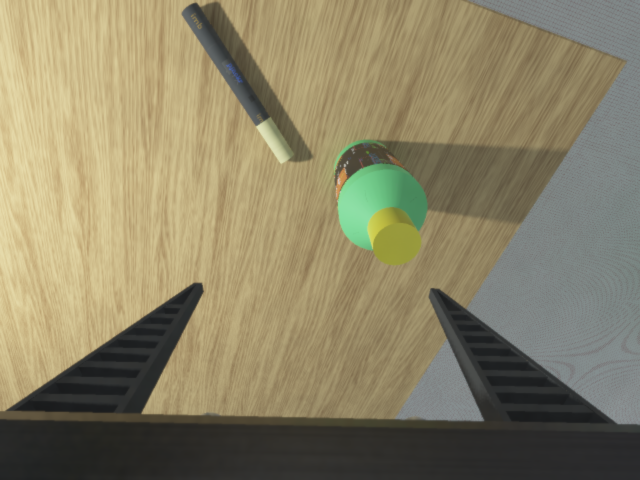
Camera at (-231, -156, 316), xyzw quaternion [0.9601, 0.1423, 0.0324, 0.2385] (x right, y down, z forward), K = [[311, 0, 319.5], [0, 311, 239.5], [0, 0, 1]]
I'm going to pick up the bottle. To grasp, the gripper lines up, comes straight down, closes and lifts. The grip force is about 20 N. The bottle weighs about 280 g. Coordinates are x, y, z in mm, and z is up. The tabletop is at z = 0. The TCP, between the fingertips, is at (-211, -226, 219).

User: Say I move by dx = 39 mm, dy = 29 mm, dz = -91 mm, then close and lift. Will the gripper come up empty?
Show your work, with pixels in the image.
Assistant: Open fingertips: (322, 176) and (463, 180)
Their height above the table: 129 mm
Way in: clear.
Between the pads: nothing. They close 13 mm to the side of it.
Answer: Yes.

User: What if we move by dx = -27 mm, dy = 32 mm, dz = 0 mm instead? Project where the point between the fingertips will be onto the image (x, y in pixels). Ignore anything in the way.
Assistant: (264, 195)

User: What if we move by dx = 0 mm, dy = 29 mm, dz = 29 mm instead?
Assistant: (346, 270)

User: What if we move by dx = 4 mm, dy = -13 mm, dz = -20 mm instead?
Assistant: (318, 287)

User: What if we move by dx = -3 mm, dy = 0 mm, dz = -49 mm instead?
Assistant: (313, 231)

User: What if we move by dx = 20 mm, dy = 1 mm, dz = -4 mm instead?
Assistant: (365, 292)

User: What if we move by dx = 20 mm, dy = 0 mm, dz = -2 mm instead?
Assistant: (364, 298)

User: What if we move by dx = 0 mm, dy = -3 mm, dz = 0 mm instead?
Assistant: (314, 296)

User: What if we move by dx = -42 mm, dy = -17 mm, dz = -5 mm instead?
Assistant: (205, 290)
